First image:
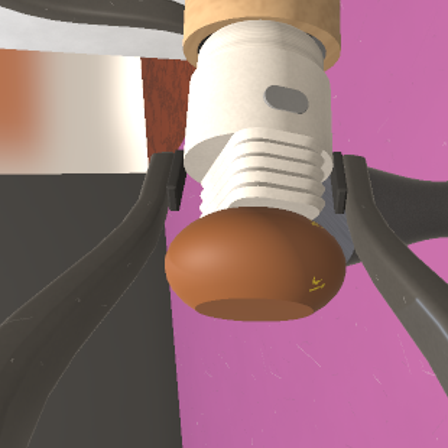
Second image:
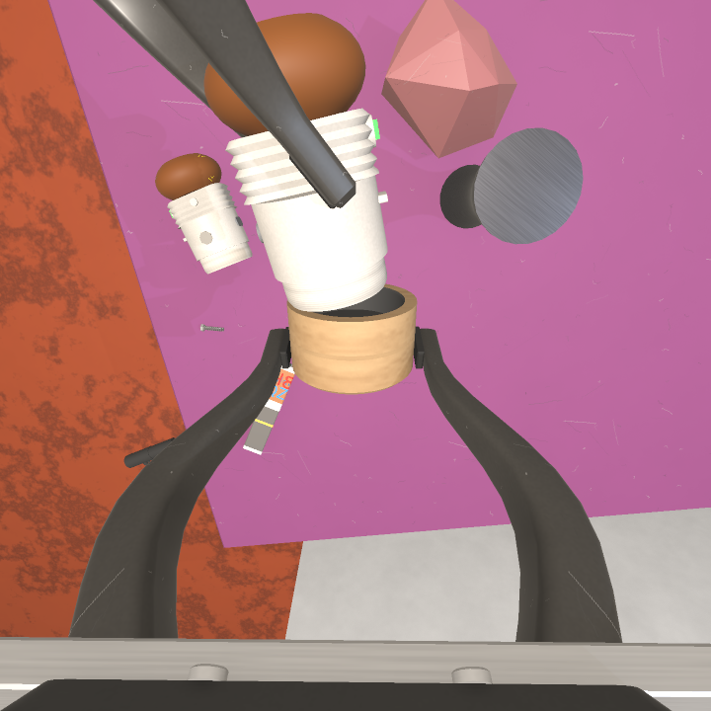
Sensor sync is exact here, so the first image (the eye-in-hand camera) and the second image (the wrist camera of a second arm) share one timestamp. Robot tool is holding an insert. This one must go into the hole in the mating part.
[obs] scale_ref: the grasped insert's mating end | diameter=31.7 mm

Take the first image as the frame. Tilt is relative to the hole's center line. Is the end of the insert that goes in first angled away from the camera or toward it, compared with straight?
away
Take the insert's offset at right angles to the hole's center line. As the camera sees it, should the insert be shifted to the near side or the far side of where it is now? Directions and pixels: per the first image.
the far side
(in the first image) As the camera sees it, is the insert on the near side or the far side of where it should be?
the near side
